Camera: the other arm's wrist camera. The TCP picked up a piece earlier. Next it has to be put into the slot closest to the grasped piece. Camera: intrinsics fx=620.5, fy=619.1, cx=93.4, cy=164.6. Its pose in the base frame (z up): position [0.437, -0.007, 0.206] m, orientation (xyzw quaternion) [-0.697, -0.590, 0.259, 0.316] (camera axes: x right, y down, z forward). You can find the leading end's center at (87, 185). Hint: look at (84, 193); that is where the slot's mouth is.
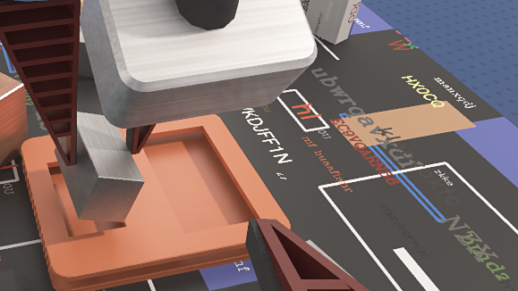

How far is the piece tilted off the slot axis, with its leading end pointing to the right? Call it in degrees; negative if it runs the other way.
-19.2
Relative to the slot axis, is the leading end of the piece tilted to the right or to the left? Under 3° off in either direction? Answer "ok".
Left
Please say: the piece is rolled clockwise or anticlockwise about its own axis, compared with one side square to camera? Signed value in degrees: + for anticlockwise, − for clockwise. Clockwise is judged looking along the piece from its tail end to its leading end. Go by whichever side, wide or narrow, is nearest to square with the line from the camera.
+31.0
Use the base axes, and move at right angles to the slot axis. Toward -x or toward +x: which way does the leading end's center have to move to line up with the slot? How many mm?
5.6 mm -x
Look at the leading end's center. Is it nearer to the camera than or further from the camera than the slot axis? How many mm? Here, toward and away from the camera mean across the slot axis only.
5.5 mm nearer
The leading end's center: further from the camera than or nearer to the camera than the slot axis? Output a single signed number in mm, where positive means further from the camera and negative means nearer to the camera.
-5.5
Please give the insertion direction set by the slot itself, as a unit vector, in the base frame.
[0.00, 0.00, -1.00]
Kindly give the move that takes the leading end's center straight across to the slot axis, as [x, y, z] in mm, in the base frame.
[-5.6, -0.2, 0.0]
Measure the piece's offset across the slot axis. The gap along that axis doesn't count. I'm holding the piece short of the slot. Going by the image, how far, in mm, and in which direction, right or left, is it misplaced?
1.1 mm, right
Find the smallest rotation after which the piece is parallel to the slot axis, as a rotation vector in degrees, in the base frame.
[20, 2, 0]
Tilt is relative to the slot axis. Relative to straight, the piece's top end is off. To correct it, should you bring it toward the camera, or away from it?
toward
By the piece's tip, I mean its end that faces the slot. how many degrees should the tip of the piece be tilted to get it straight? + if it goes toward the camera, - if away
-5.5°
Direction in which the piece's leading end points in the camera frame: [-0.34, 0.76, 0.55]
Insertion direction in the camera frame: [-0.01, 0.75, 0.67]
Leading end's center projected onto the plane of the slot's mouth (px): (87, 201)
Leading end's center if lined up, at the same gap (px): (84, 177)
